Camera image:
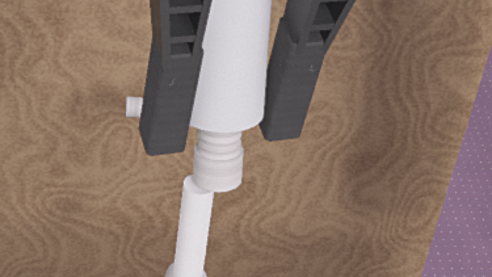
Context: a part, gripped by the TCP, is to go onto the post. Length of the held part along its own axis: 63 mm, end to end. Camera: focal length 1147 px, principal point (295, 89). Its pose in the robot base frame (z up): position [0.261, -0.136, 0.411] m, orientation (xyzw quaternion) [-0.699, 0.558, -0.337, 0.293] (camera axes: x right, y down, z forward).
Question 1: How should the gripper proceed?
Tilt the part's back end 4° to the right and 10° toward the viewer, pivoting on its bottom. Move the part 4.0 mm to the left and 0.9 mm toward the viewer. Then slide it straight on.
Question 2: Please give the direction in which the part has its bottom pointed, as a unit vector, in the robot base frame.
[-0.17, -0.09, -0.98]
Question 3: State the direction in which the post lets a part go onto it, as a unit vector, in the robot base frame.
[0.00, 0.00, -1.00]
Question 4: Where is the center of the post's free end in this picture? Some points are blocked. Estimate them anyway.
(199, 184)
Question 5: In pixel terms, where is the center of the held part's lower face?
(217, 179)
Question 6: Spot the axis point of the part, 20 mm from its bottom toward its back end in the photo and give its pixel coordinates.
(221, 103)
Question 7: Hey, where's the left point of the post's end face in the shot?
(183, 182)
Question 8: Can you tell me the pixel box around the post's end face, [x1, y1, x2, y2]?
[183, 173, 214, 194]
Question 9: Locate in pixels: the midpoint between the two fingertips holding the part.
(220, 132)
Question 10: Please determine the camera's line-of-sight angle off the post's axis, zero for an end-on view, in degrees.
48°
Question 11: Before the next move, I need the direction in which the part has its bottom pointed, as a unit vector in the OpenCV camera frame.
[-0.08, 0.89, 0.45]
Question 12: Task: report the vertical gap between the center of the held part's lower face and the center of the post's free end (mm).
1.2 mm
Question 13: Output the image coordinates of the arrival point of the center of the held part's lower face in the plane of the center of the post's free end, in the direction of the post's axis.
(216, 183)
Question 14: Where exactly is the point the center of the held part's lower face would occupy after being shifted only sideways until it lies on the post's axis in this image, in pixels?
(199, 180)
